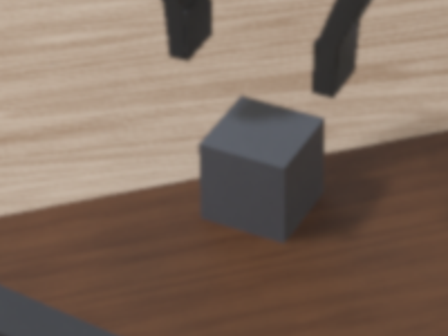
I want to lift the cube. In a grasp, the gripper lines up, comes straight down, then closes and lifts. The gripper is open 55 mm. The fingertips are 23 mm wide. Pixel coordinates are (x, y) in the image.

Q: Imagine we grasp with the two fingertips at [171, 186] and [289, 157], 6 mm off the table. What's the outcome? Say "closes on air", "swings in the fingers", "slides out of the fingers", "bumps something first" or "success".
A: slides out of the fingers
